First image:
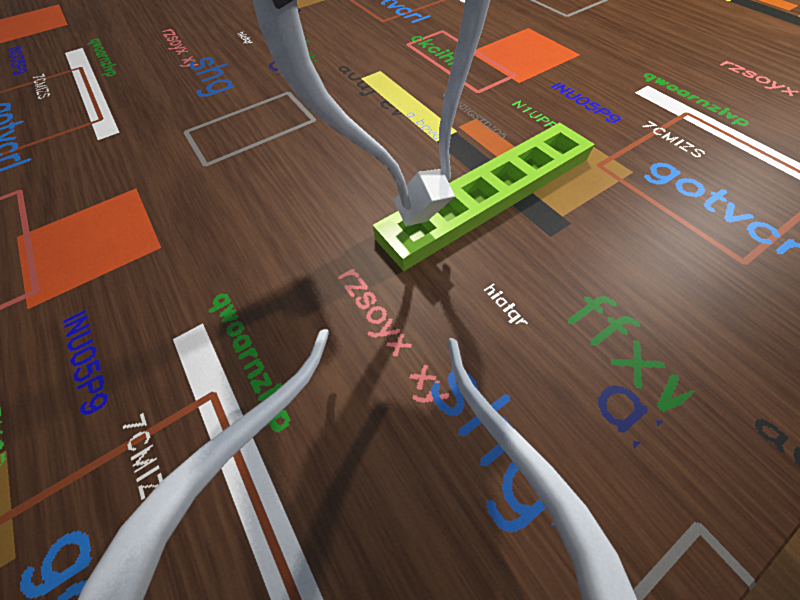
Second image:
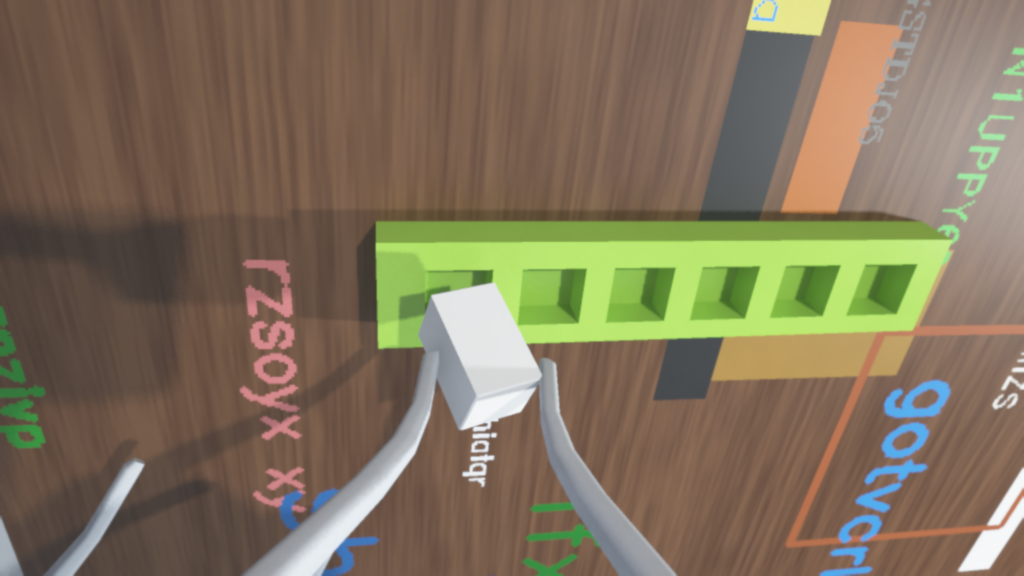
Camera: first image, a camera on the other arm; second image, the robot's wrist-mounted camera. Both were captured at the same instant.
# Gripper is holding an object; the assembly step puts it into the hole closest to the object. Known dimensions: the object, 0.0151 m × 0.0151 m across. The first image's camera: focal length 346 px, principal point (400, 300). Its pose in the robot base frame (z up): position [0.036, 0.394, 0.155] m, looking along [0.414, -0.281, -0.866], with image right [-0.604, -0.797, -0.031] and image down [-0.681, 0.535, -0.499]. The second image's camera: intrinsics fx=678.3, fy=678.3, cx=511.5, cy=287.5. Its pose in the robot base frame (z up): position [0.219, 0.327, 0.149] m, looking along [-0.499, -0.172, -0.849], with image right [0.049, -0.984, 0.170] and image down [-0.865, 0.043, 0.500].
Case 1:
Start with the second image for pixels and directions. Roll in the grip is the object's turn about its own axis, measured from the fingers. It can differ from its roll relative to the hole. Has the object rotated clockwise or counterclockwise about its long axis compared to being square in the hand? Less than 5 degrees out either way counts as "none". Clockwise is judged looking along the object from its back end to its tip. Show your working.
Across its tip, its midline runs from (423, 314) to (485, 301)
Square in the fingers, that would run from (423, 319) to (486, 296)
So it's rolled about 15° clockwise
Final answer: Clockwise
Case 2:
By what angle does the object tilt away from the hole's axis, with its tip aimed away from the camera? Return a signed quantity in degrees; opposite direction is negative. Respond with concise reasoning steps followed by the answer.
If it were straight, the object would be seen about 32° from end-on
It's seen about 62° from end-on
Its back end leans 62 - 32 = 30° away from the camera, so its tip points toward the camera
Final answer: -30
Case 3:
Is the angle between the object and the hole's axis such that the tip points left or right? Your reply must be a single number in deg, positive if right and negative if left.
-13
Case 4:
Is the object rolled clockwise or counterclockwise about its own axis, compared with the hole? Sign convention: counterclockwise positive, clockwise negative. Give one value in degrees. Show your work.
Across its tip, its midline runs from (423, 314) to (485, 301)
Matched to the hole, that would run from (423, 316) to (485, 299)
So it's rolled about 5° clockwise
Final answer: -5
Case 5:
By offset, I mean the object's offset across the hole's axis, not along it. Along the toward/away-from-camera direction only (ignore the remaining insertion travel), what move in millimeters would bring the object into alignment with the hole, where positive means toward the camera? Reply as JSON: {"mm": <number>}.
{"mm": -3.7}
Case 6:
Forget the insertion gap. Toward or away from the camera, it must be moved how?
Away from the camera
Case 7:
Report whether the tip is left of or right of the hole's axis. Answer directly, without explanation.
Left
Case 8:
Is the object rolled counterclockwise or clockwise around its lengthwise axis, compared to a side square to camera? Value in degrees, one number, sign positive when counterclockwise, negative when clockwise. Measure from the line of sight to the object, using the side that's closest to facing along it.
-26
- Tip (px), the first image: (410, 211)
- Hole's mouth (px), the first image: (416, 225)
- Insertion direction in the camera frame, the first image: [0.03, 0.50, 0.87]
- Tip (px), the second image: (455, 307)
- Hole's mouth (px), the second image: (458, 299)
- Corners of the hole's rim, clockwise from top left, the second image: (425, 270), (493, 269), (489, 326), (424, 328)
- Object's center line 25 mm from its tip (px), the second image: (500, 404)
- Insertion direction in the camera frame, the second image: [-0.17, -0.50, 0.85]
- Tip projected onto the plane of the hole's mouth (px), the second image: (451, 287)
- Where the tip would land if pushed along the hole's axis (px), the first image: (410, 223)
